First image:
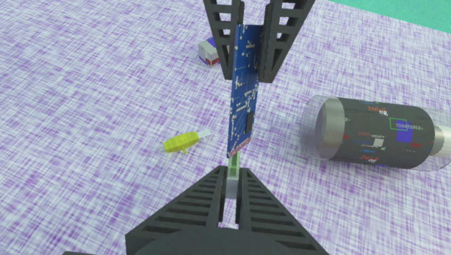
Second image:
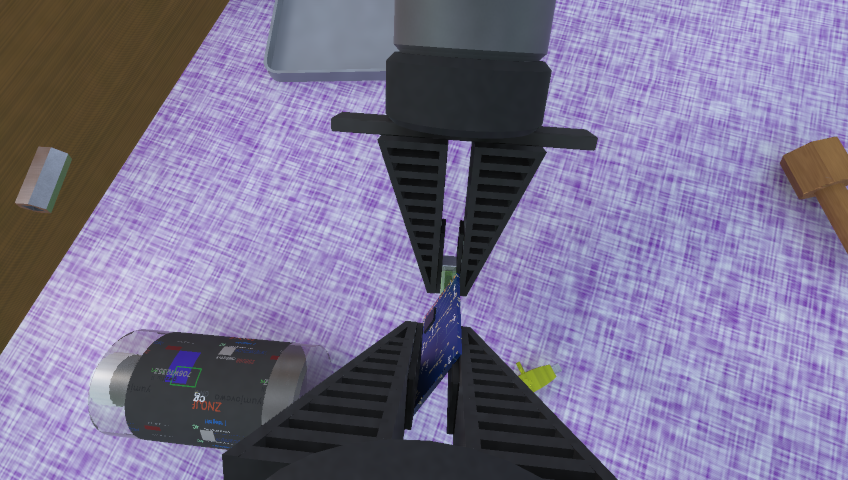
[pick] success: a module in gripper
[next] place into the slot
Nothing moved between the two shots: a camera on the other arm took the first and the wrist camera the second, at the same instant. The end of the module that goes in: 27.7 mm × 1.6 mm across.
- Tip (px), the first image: (239, 148)
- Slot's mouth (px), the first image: (234, 152)
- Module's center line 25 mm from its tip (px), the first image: (243, 111)
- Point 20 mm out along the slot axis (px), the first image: (237, 125)
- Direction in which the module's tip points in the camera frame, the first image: [-0.06, 0.89, 0.45]
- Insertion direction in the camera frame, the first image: [-0.06, 0.89, 0.45]
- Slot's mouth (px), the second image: (446, 303)
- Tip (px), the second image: (441, 296)
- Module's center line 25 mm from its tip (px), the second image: (439, 320)
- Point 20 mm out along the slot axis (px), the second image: (445, 321)
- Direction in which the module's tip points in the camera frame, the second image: [0.07, -0.26, 0.96]
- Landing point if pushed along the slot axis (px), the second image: (441, 290)
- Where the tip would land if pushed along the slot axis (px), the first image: (238, 158)
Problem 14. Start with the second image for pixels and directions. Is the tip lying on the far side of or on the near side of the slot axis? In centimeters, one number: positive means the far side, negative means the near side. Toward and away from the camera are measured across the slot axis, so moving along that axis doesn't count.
-0.65
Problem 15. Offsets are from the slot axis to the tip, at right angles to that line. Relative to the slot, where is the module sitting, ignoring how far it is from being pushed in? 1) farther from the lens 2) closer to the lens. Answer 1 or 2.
2
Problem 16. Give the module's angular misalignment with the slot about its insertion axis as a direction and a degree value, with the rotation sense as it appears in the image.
clockwise 29 deg
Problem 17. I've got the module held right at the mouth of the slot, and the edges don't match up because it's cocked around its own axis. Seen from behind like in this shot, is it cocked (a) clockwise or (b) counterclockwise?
a
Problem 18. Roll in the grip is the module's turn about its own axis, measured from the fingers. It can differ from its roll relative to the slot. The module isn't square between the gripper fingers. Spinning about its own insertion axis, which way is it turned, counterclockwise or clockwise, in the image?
clockwise
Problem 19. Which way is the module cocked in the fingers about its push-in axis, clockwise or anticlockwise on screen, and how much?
clockwise, 29°
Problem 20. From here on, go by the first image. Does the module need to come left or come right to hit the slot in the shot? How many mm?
Left, 2.9 mm
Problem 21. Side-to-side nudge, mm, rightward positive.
-2.9 mm
